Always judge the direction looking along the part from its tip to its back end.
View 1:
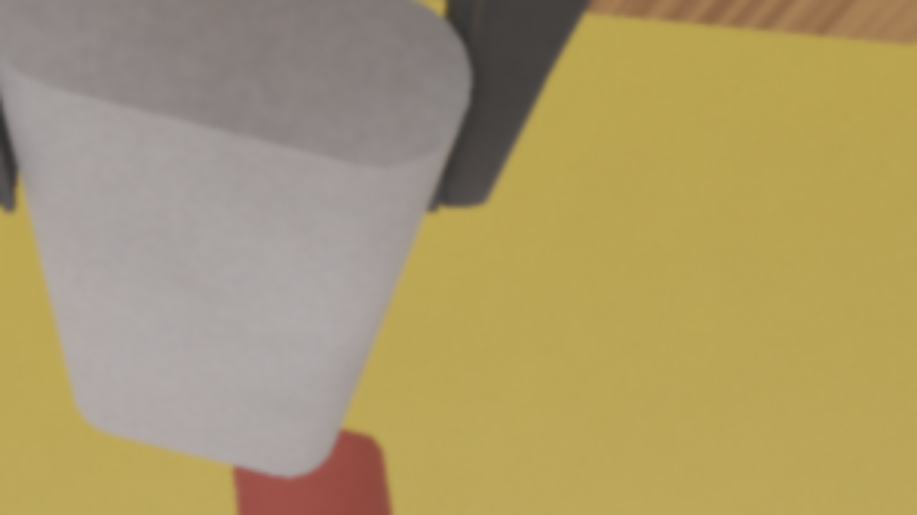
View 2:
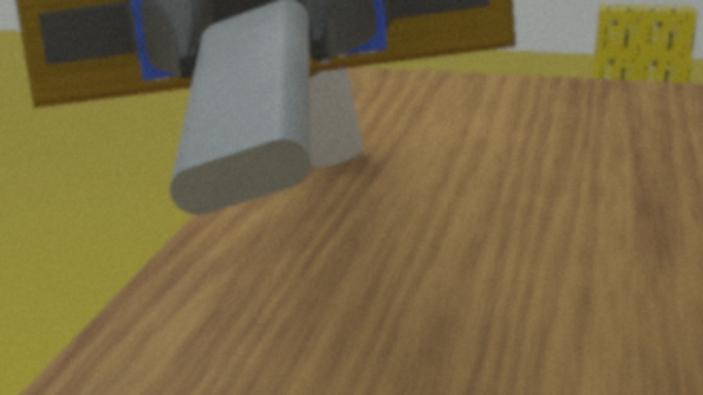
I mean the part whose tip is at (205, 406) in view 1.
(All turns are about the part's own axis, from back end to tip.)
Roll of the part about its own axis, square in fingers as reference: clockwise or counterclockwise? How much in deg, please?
counterclockwise, 13.8 degrees
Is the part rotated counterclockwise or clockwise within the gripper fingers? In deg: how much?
counterclockwise, 13.8 degrees
